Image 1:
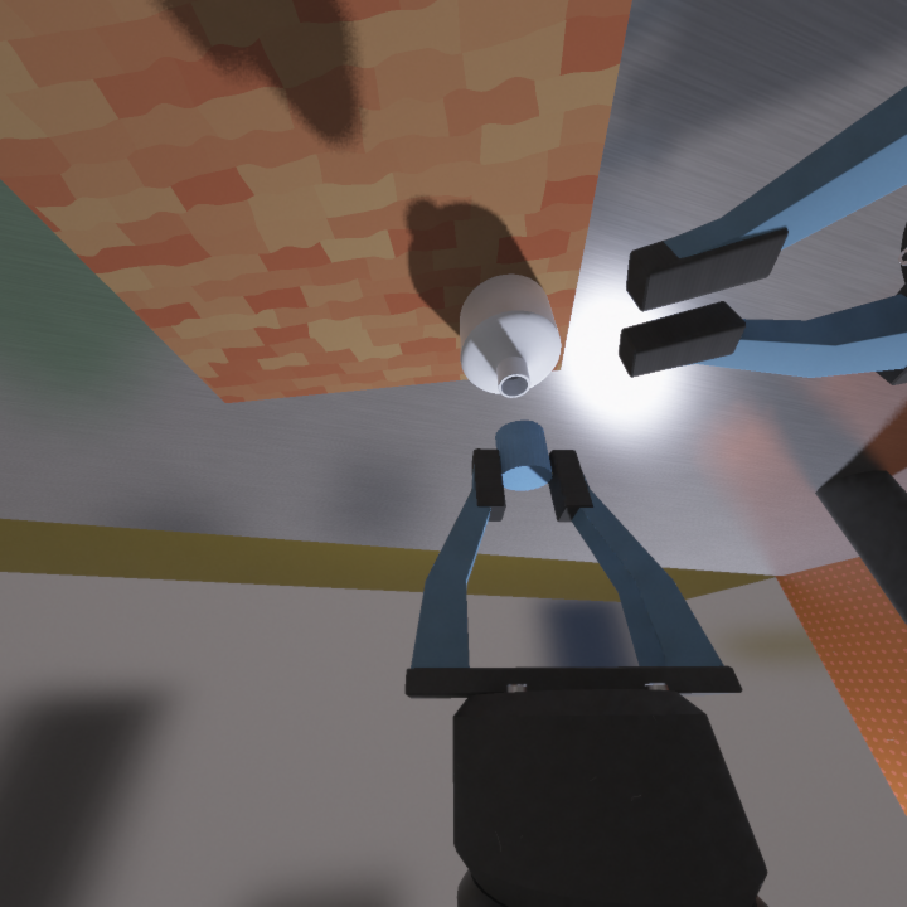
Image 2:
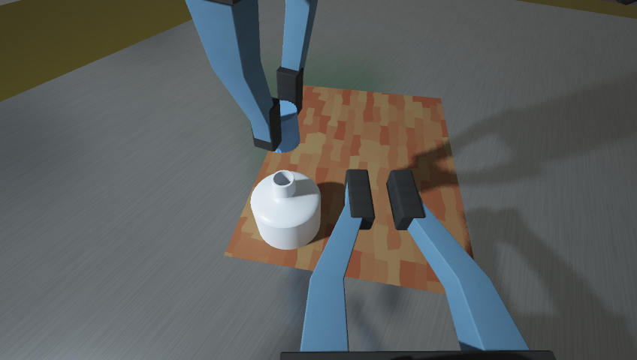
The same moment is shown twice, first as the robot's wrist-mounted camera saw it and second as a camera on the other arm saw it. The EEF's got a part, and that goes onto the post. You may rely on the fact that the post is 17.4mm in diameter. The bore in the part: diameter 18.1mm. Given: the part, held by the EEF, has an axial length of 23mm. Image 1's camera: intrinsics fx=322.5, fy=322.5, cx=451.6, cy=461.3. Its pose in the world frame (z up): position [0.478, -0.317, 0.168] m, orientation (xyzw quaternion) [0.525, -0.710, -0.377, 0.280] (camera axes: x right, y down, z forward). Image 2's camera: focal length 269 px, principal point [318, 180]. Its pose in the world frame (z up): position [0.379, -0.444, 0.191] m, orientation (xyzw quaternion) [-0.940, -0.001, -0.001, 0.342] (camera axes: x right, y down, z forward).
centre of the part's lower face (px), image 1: [519, 435]
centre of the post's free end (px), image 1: [514, 386]
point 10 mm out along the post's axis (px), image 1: [516, 400]
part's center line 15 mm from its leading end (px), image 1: [523, 462]
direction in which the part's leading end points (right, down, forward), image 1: [0.00, -0.85, 0.53]
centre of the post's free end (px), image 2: [282, 178]
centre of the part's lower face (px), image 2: [283, 141]
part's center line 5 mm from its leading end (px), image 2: [282, 135]
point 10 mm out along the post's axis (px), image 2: [281, 169]
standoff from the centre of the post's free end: 35.8 mm
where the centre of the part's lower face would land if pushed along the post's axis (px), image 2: [287, 177]
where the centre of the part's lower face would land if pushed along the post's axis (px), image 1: [511, 382]

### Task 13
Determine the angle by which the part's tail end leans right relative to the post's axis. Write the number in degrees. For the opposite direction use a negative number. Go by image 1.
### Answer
0

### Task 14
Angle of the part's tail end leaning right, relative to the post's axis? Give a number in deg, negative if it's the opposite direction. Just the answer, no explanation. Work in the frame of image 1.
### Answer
0

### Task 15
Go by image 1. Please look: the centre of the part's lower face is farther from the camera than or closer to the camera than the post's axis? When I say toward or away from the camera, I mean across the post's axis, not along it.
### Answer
closer

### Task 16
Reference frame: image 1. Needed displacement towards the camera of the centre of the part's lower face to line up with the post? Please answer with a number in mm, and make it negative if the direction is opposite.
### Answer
-3.5

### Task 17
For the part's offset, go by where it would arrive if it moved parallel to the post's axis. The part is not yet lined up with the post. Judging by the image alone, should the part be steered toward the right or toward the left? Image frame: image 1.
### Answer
Toward the right

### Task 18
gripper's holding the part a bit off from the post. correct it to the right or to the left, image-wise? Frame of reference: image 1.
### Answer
to the right
